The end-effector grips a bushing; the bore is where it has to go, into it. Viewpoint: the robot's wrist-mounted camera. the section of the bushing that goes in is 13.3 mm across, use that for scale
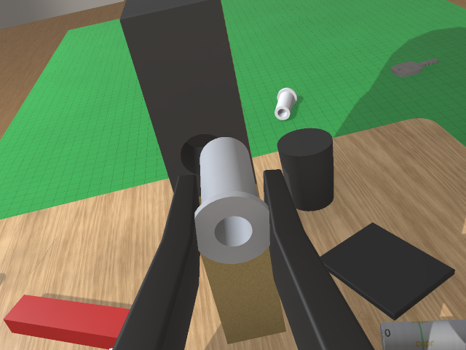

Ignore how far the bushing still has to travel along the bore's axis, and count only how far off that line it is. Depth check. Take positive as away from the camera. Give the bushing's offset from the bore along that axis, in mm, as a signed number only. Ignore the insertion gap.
-9
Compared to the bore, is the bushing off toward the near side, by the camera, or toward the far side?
Toward the near side, 9 mm.
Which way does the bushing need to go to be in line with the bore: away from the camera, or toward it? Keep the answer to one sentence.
It needs to go away from the camera.
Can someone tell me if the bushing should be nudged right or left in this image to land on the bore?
It should be nudged left.
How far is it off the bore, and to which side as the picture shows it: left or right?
6 mm to the right
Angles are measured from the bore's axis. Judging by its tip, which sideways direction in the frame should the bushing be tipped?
Left
